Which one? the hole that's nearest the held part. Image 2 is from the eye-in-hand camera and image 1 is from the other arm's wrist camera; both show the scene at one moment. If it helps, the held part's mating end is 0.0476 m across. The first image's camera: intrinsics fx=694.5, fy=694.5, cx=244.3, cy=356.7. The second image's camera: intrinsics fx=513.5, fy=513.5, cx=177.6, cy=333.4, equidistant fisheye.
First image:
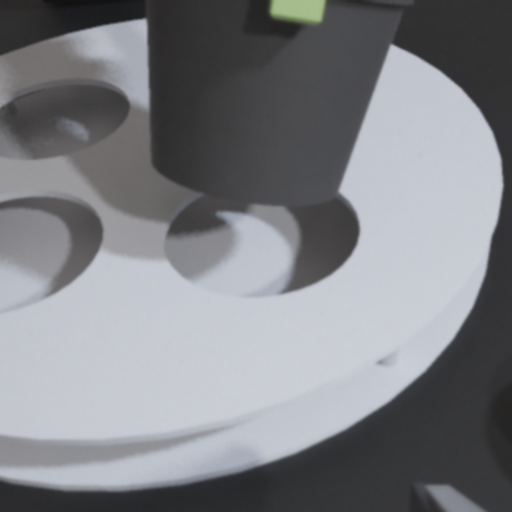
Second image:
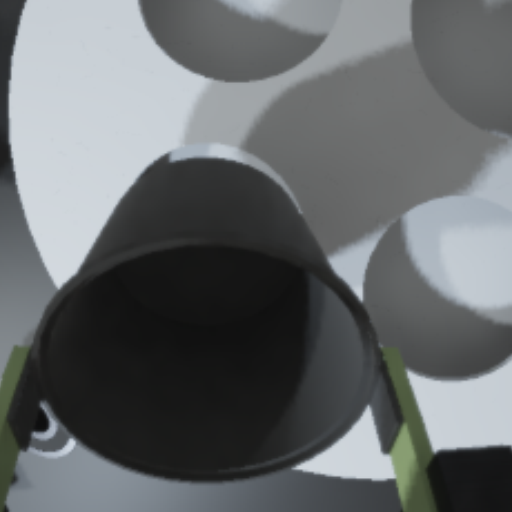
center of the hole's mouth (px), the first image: [260, 229]
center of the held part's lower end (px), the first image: [245, 171]
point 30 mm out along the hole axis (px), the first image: [251, 125]
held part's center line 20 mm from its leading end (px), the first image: [259, 88]
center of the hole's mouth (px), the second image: [208, 239]
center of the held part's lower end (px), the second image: [206, 249]
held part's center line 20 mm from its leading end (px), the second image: [206, 300]
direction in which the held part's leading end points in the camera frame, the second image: [0.04, -0.66, 0.75]
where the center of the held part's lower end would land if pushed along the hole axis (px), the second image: [221, 233]
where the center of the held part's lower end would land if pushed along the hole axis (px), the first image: [250, 222]

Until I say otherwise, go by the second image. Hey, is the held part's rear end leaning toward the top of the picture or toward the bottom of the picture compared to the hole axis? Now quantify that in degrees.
down, 15 deg

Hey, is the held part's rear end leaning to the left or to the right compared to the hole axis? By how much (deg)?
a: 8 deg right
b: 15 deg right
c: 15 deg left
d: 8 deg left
b

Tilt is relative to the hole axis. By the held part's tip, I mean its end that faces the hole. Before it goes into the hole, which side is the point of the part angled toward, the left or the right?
It's angled toward the left.

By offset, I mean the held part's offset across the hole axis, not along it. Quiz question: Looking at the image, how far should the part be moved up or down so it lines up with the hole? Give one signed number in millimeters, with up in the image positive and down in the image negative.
-2.2 mm

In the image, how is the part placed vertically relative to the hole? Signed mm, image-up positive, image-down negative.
+2.2 mm
